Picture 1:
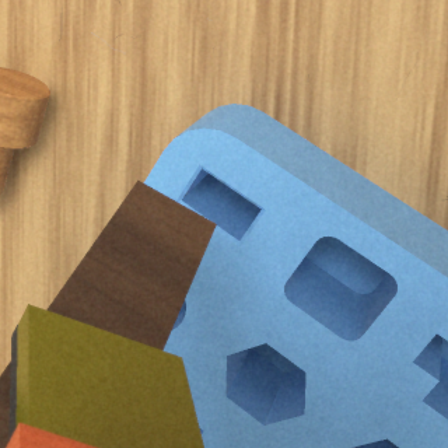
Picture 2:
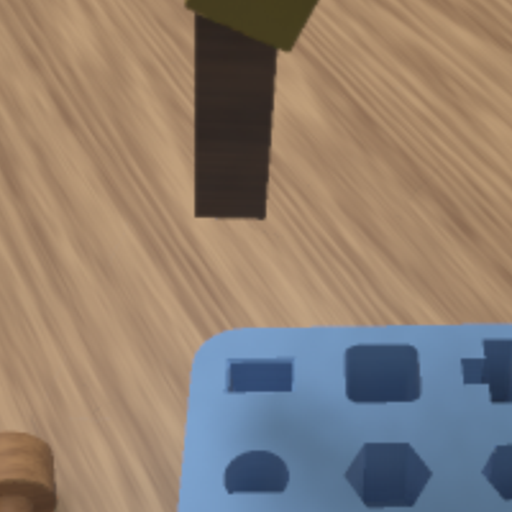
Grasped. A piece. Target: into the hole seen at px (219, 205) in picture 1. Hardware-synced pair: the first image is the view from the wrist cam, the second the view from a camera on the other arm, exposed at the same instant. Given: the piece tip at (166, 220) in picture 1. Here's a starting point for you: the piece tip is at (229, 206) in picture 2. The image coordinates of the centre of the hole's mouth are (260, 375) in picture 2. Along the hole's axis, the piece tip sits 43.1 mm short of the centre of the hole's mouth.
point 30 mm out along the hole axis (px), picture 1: (177, 255)
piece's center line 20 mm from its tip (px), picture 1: (135, 276)
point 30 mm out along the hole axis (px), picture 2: (251, 286)
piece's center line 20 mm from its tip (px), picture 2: (232, 130)
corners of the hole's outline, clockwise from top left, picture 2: (229, 361), (292, 359), (292, 389), (227, 390)
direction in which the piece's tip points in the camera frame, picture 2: [-0.13, 0.61, 0.78]
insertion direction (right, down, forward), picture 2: [-0.01, 0.64, 0.77]
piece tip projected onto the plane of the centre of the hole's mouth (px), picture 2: (245, 340)
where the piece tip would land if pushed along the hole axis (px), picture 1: (230, 155)
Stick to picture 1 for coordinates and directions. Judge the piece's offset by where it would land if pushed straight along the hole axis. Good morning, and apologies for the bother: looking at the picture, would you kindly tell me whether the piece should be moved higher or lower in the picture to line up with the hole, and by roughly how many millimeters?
Lower, by 11.4 mm
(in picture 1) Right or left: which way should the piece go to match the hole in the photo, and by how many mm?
Left, 1.7 mm
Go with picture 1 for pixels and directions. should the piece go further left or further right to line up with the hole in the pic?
further left
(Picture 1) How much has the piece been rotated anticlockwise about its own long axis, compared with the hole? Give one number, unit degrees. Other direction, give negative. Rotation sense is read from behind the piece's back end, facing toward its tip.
3.5
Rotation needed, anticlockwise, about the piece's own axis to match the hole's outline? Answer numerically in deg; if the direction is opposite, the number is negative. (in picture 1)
-3.5
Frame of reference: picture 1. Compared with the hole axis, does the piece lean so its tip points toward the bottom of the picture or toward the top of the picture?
up
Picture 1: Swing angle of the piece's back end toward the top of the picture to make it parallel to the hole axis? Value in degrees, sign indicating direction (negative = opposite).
4.5
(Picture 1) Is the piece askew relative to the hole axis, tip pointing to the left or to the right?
left
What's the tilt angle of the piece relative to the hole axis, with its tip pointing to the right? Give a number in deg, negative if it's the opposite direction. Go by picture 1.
-5.1
